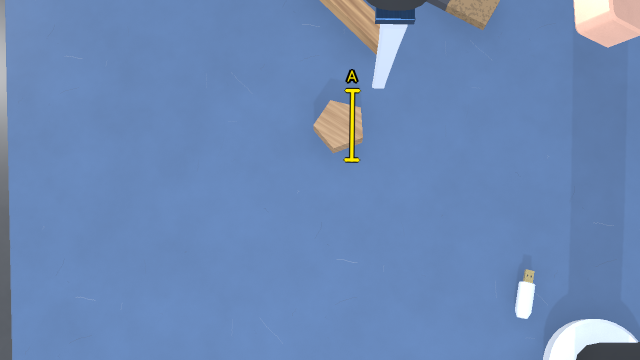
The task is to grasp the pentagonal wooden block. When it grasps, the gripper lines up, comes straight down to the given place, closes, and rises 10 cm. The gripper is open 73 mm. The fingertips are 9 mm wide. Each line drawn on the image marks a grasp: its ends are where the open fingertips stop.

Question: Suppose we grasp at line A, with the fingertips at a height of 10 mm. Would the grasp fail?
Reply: No
